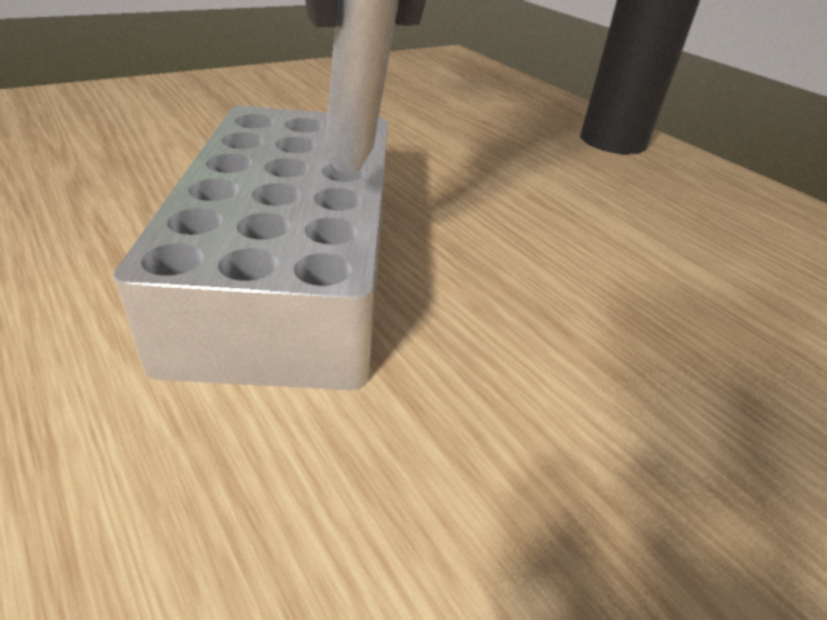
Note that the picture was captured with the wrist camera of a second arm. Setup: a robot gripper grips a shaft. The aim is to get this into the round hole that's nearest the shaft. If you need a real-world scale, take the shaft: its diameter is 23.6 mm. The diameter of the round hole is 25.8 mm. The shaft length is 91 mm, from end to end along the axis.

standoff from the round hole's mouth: 25 mm
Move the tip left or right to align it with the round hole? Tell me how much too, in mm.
left, 5 mm
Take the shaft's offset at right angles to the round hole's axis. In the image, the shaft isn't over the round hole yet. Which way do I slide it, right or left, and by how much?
Left, 5 mm
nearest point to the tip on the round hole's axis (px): [337, 155]
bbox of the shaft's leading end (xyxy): [332, 154, 361, 173]
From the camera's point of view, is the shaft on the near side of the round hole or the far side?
The near side.
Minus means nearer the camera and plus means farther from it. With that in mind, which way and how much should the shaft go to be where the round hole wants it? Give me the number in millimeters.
+9 mm
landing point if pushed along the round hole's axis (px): [346, 207]
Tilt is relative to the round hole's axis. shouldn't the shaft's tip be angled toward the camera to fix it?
yes
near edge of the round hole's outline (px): [337, 210]
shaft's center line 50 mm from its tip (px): [358, 74]
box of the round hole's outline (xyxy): [313, 187, 361, 210]
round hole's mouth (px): [337, 198]
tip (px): [347, 163]
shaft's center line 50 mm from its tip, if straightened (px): [348, 59]
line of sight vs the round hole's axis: 62°
